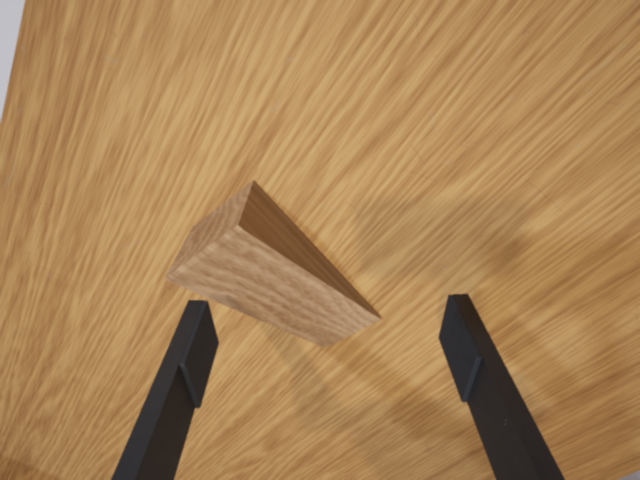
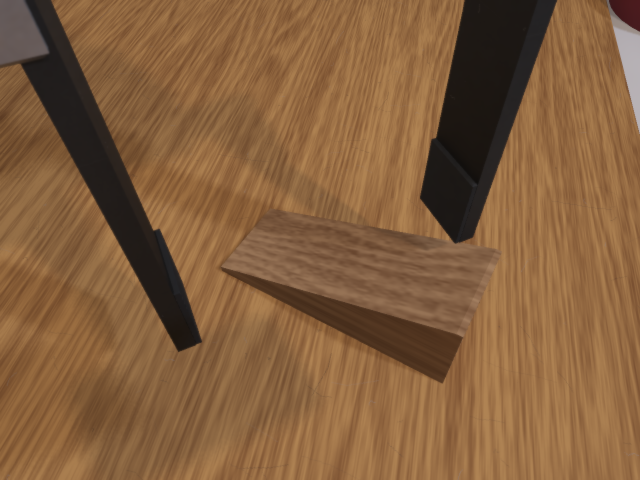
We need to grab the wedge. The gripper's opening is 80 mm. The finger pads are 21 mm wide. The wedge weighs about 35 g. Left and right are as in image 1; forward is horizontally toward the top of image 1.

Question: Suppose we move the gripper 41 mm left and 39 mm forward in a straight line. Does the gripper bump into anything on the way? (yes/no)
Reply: no
